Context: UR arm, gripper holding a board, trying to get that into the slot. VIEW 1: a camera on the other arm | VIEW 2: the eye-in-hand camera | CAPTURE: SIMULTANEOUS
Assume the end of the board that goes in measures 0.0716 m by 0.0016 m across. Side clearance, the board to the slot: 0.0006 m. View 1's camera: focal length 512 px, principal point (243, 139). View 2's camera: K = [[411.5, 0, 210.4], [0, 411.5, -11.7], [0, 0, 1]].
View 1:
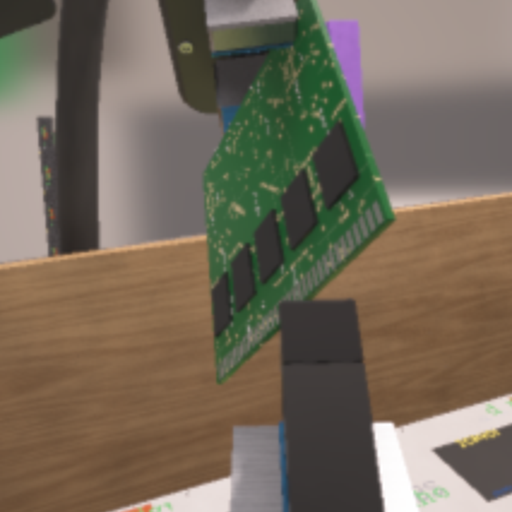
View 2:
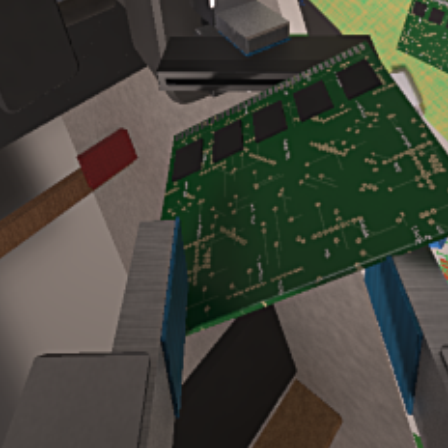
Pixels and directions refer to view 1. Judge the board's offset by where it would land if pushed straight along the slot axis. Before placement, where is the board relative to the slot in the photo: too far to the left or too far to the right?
It's too far to the left.
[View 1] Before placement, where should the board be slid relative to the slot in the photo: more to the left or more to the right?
It should be slid more to the right.
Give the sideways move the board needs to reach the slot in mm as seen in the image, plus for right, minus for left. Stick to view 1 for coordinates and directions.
+3.0 mm
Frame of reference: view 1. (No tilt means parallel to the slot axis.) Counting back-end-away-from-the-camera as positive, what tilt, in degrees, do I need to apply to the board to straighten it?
-6 degrees
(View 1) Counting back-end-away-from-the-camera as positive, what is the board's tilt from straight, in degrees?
6 degrees
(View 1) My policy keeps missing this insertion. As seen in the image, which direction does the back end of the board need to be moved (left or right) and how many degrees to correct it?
Right, 6 degrees
